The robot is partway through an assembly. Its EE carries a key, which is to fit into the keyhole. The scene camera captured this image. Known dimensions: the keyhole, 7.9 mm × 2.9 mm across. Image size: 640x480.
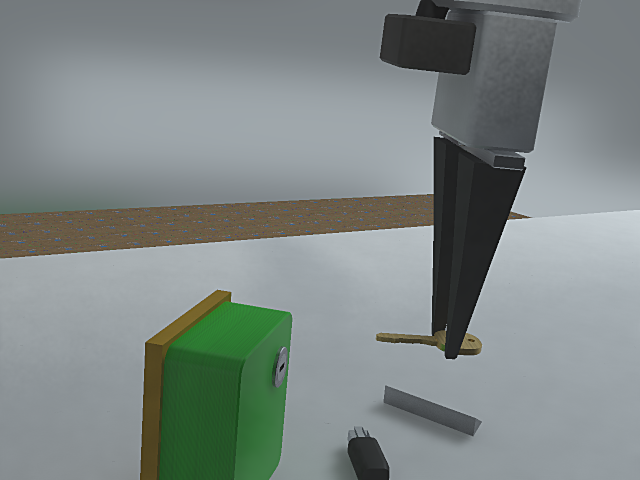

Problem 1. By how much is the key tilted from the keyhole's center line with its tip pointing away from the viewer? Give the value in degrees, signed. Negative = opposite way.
-20

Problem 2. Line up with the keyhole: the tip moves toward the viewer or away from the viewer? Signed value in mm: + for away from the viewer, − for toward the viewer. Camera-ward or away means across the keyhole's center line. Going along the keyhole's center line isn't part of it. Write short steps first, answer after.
Tip at x=376, y=337, keyhole at x=281, y=367
Gap along the axis ≈ 41.3 mm
Pushed straight in, it lands at x=300, y=324
Its miss has a component of 10.4 px away from the viewer
Scale that way ≈ 0.46 px/mm
Offset = 10.4 / 0.46 = 22.6 mm
Final answer: -22.6

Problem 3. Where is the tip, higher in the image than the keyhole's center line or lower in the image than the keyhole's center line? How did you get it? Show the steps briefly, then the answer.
Tip at x=376, y=337, keyhole at x=281, y=367
Gap along the axis ≈ 41.3 mm
Pushed straight in, it lands at x=300, y=324
Its miss has a component of 45.4 px toward the top of the picture
Scale that way ≈ 1.95 px/mm
Offset = 45.4 / 1.95 = 23.3 mm
Final answer: higher

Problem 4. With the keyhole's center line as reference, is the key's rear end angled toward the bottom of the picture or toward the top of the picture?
up

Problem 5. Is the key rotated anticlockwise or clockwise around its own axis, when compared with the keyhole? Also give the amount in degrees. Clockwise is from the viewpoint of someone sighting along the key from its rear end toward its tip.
Can't tell exactly from this view: somewhere between 18 degrees clockwise and 14 degrees anticlockwise. A closer look or another angle would help.

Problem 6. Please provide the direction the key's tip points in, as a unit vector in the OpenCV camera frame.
[-0.99, -0.08, -0.15]

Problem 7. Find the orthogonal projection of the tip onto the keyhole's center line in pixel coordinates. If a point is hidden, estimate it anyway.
x=362, y=382

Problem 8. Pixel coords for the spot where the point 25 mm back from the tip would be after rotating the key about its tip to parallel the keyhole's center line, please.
x=423, y=345
